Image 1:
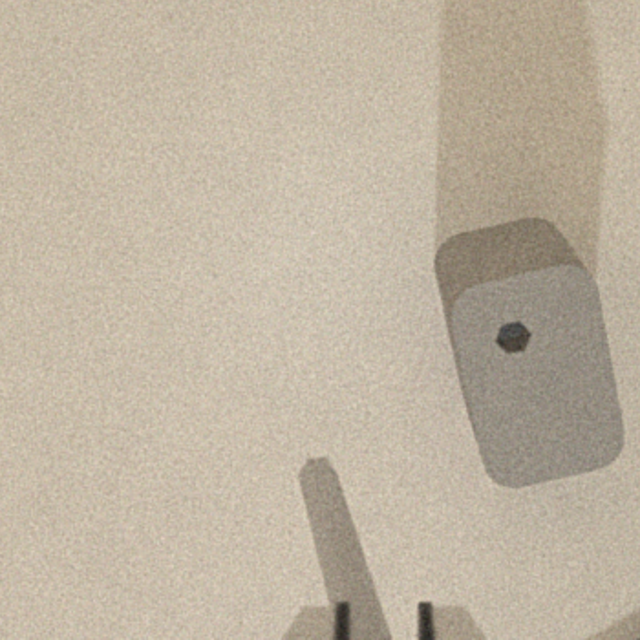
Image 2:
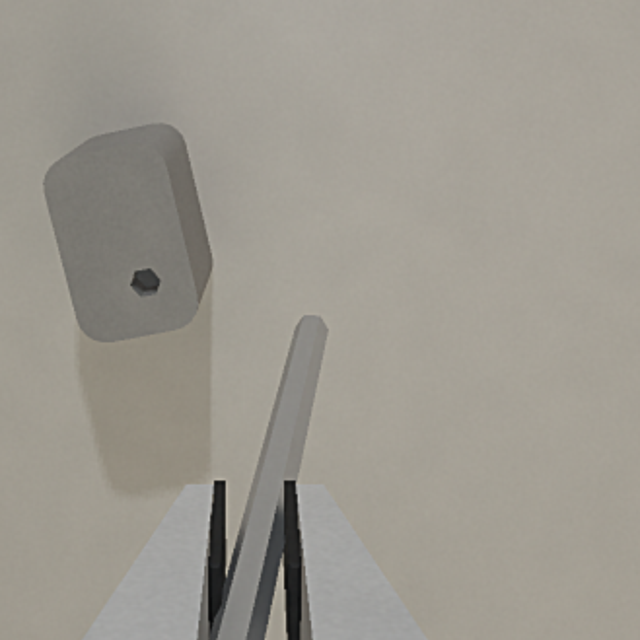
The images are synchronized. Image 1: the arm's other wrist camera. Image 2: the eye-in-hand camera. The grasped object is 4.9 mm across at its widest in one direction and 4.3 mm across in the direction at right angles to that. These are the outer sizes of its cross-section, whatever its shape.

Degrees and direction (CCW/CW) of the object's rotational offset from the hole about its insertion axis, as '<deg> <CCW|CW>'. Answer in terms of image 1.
13 CW
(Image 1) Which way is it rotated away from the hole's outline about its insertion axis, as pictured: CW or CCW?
CW
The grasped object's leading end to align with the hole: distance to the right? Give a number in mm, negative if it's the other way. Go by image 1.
+30.5
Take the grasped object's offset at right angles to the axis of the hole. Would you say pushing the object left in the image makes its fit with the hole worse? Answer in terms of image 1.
Yes
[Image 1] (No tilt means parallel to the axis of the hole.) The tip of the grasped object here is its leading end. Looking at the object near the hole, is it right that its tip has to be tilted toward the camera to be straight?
Yes
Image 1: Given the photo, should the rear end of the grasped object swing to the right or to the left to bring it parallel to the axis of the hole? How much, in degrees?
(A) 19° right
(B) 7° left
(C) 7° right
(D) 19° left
B
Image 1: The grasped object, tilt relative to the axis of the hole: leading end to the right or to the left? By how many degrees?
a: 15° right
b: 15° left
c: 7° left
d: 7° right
c
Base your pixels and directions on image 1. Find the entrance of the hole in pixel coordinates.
(513, 337)
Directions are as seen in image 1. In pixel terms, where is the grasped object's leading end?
(317, 473)
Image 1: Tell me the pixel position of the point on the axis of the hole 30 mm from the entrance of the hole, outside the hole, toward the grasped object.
(552, 424)
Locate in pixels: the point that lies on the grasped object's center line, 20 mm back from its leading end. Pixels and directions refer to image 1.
(336, 540)
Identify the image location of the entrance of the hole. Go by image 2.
(145, 282)
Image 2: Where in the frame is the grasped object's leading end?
(312, 327)
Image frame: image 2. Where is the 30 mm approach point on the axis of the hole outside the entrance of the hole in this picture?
(112, 340)
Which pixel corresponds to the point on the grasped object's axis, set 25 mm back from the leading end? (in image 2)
(290, 417)
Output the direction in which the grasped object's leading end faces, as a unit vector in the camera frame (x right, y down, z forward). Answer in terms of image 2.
[0.16, -0.27, 0.95]
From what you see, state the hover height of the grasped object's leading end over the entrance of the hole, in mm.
33.5 mm
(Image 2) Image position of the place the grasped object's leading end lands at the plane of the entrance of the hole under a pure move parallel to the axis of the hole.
(313, 264)
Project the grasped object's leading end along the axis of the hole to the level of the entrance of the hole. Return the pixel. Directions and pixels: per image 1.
(314, 367)
